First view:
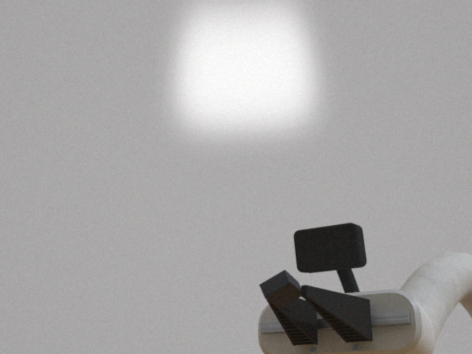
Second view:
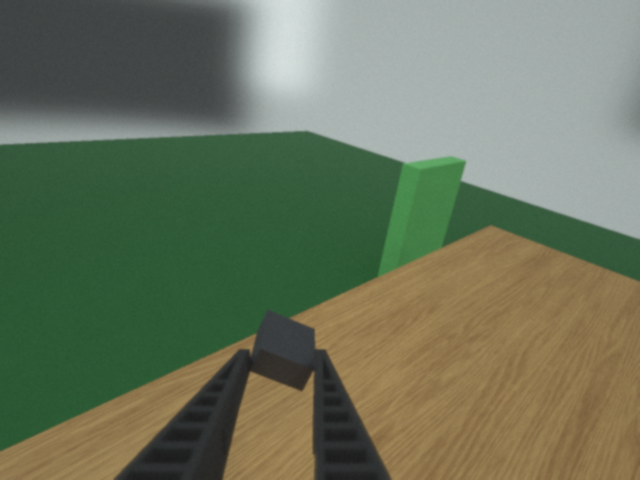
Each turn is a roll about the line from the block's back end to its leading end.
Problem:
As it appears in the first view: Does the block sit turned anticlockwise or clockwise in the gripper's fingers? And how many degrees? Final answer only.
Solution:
25° anticlockwise
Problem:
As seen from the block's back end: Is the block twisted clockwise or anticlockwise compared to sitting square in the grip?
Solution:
Clockwise
